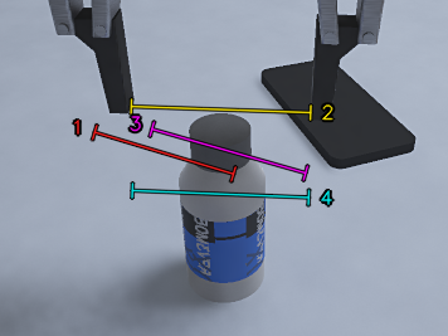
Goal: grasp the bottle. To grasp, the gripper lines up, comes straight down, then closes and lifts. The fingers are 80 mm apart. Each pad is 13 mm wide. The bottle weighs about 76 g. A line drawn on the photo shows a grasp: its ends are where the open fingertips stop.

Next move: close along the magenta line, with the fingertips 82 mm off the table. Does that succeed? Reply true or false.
true
